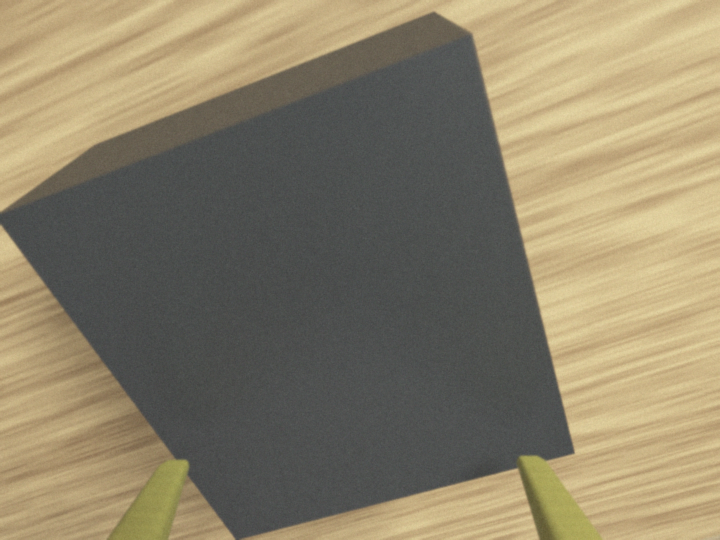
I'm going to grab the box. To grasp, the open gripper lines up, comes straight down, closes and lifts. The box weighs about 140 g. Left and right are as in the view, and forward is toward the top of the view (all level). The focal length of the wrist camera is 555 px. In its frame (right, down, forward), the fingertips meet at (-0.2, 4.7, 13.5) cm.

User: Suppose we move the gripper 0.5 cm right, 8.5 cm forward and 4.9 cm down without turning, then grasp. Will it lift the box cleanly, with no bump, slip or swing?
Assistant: No.

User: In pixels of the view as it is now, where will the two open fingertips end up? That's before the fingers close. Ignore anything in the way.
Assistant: (209, 62) and (532, 62)

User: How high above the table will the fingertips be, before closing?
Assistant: 1.1 cm
